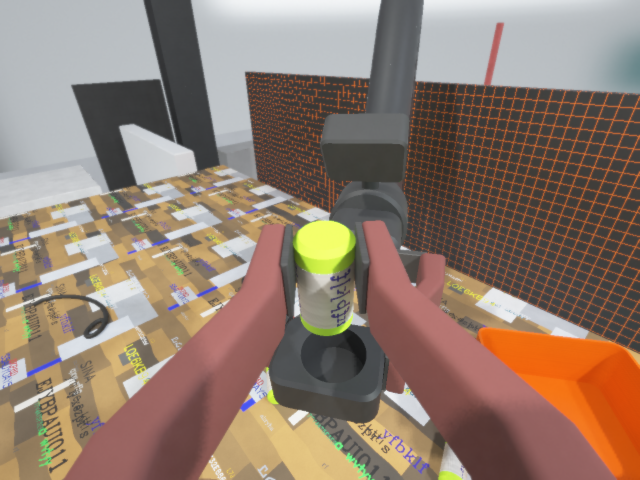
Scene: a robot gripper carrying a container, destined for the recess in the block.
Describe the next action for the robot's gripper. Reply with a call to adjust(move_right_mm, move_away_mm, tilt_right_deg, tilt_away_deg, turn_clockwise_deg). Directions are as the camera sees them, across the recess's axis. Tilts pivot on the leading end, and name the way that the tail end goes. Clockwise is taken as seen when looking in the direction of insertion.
adjust(2.4, 0.8, 0, 0, 0)
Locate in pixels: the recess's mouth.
[333, 352]
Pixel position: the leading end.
[326, 317]
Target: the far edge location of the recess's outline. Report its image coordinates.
[332, 326]
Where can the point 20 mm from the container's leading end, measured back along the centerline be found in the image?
[325, 279]
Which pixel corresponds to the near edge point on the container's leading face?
[327, 334]
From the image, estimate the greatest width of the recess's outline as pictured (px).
66
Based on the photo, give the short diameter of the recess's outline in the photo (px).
56
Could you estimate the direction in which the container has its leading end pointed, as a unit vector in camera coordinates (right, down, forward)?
[0.04, 0.81, 0.59]
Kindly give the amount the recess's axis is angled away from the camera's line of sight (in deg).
36
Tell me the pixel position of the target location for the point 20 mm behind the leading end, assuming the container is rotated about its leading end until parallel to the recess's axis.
[325, 279]
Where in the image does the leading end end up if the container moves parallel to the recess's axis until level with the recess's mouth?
[328, 354]
